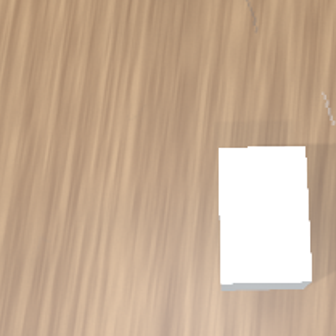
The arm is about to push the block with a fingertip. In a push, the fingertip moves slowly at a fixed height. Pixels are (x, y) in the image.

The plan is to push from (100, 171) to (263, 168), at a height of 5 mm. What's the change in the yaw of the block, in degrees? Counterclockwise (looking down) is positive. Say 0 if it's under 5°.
-44
